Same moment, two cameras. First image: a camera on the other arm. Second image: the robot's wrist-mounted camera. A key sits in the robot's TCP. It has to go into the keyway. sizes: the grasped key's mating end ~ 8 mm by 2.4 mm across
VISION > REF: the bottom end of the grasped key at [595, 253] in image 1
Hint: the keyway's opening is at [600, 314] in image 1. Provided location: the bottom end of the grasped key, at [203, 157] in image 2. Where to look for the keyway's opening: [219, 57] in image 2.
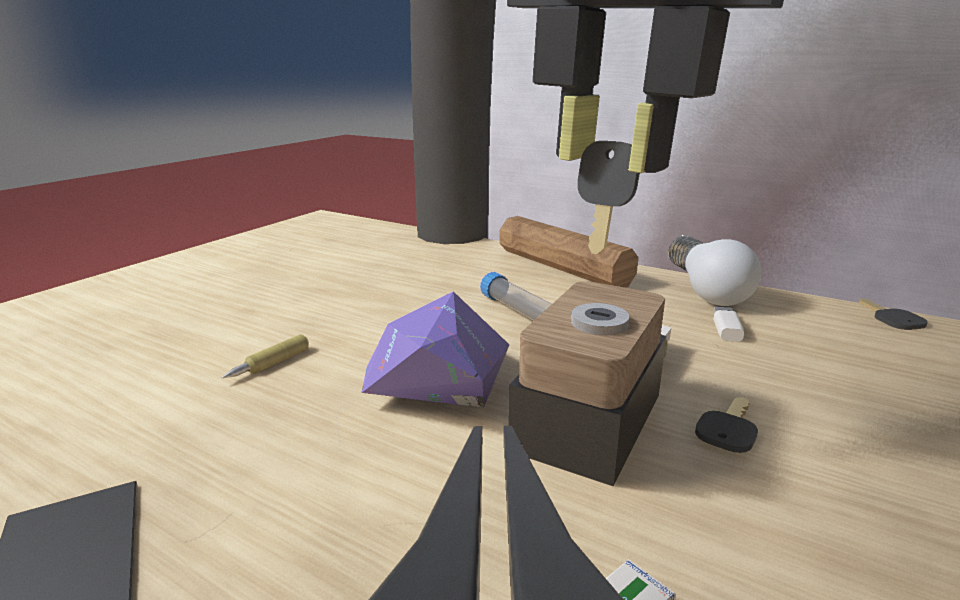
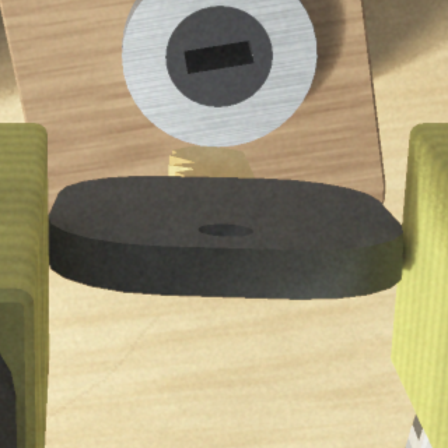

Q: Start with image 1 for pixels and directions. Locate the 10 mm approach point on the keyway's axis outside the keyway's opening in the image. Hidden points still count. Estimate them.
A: [602, 293]

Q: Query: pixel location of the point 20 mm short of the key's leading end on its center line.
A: [602, 207]

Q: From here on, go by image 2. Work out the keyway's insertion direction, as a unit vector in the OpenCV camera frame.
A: [0.04, -0.29, 0.96]

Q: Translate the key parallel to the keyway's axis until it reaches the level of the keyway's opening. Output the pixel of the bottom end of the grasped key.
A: [191, 73]

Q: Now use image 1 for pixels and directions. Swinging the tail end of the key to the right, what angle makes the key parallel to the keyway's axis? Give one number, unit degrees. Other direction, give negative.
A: -5

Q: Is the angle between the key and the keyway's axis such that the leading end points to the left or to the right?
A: left

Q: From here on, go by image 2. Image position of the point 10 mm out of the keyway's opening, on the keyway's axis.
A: [224, 81]

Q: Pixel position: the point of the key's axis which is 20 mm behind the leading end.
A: [211, 193]

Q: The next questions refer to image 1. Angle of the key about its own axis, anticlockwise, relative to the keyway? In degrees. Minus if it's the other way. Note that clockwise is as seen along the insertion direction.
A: -11

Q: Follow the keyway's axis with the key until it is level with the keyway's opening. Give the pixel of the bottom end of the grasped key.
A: [590, 313]

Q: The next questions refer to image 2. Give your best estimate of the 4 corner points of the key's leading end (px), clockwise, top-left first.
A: [192, 145], [215, 146], [214, 168], [192, 168]

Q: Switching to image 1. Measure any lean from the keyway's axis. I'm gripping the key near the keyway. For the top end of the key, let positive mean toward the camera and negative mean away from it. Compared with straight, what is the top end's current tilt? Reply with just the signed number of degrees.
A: -12

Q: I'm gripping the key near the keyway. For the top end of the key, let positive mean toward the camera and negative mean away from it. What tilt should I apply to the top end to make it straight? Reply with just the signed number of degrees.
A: 12

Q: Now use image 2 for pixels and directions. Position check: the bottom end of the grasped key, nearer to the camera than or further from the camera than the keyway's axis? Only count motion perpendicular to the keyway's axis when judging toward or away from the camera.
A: further

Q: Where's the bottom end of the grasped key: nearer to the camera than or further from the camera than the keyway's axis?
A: further
